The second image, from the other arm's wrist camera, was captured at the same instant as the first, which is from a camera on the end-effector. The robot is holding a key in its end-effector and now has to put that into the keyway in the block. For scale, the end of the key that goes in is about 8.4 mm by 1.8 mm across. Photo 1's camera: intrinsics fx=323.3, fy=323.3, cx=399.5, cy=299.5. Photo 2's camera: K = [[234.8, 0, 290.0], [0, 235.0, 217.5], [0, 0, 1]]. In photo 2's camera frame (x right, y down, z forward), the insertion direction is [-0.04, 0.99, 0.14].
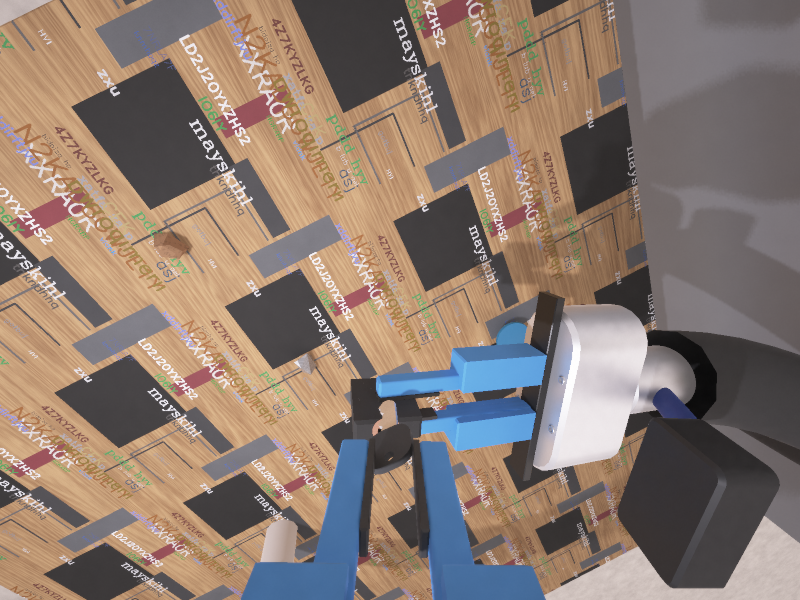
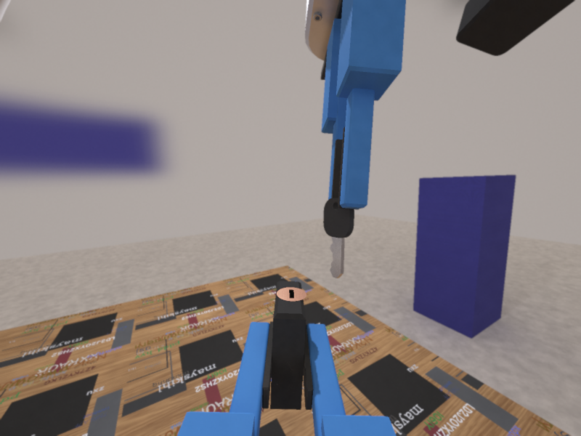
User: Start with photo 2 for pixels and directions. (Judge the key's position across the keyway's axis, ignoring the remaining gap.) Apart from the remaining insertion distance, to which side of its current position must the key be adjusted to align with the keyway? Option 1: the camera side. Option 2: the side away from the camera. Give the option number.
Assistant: 1
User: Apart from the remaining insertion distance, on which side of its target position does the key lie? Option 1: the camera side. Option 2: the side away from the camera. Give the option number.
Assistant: 2
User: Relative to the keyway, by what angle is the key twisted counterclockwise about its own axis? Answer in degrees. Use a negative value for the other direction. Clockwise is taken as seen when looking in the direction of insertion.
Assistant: 28
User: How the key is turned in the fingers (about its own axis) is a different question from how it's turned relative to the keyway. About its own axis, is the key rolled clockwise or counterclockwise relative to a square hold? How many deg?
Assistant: counterclockwise, 28°
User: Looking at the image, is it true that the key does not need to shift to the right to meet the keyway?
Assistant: Yes
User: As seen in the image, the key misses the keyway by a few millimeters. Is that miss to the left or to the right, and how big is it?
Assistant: To the right, 20.8 mm
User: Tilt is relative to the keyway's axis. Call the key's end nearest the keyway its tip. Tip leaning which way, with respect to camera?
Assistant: Toward the camera.
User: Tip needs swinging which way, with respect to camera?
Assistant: Away from the camera.
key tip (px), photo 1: (386, 402)
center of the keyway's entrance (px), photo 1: (386, 429)
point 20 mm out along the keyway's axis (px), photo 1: (392, 458)
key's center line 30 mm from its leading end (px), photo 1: (389, 449)
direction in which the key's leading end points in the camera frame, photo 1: [-0.08, -0.29, 0.95]
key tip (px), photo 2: (336, 277)
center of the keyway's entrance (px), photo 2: (291, 293)
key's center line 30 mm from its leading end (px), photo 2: (337, 215)
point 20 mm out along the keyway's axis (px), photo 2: (293, 253)
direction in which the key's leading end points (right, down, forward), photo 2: [-0.02, 1.00, 0.04]
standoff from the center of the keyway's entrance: 8.2 mm
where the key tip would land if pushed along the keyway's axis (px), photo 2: (334, 293)
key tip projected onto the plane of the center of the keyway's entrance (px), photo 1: (384, 392)
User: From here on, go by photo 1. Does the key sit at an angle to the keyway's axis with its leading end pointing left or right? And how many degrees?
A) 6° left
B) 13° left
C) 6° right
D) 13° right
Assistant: C
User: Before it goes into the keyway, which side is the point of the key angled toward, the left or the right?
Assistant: It's angled toward the right.
